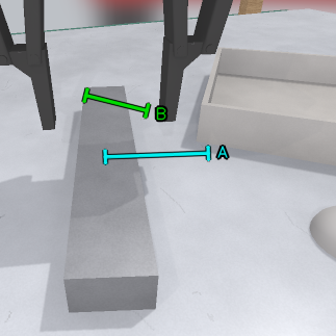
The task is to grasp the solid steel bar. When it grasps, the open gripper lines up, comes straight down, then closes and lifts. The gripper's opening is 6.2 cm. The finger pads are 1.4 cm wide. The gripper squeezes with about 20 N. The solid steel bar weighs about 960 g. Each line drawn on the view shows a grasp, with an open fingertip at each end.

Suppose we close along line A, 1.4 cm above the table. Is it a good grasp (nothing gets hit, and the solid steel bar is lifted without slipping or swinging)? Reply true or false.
false
